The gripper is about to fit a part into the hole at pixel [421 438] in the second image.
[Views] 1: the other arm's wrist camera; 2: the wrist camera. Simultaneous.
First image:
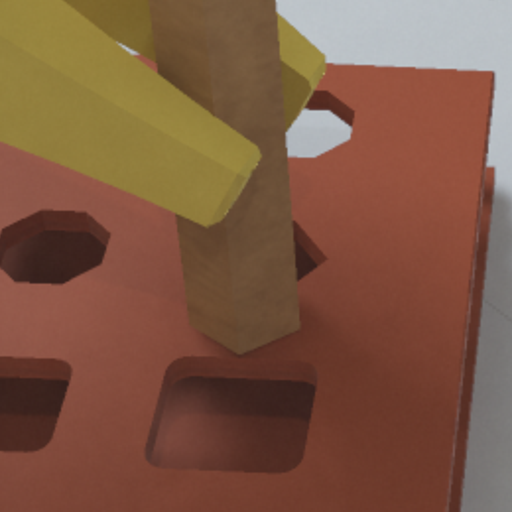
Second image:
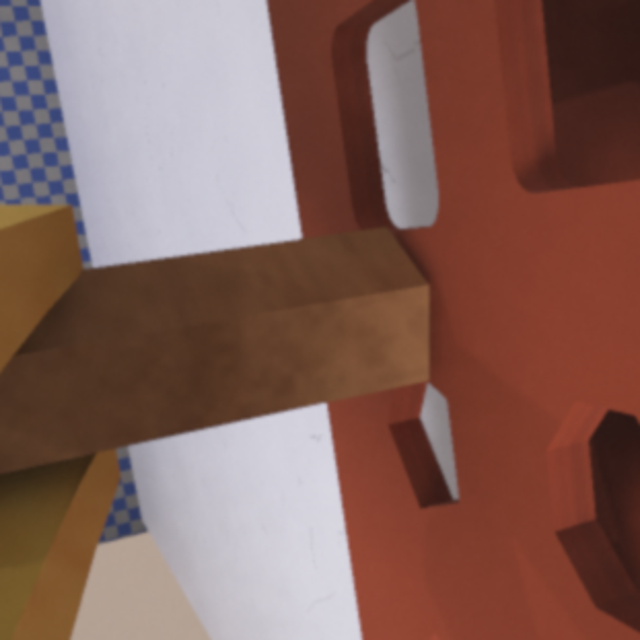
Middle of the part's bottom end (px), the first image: (247,314)
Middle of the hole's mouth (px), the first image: (268,256)
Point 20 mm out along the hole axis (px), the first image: (259,166)
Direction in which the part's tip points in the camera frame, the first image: [-0.06, 0.74, 0.67]
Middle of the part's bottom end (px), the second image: (398,310)
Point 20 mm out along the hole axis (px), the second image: (260,477)
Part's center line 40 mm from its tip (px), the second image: (26,377)
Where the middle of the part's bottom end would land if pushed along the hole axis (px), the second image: (408,308)
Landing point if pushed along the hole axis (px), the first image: (248,319)
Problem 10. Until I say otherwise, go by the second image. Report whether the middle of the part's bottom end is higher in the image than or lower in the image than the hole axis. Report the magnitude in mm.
Higher, 15.4 mm
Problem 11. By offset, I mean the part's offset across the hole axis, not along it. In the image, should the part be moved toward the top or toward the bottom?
Bottom
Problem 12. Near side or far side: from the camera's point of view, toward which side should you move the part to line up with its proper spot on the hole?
Far side
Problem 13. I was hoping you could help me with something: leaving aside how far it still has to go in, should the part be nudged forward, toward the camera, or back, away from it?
back
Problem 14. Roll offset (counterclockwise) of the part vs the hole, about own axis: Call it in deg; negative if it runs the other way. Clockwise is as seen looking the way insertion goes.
-17
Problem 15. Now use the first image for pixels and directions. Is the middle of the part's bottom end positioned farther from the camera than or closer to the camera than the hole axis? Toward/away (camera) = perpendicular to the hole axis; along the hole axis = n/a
Closer
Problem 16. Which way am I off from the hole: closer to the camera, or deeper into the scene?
Closer to the camera.
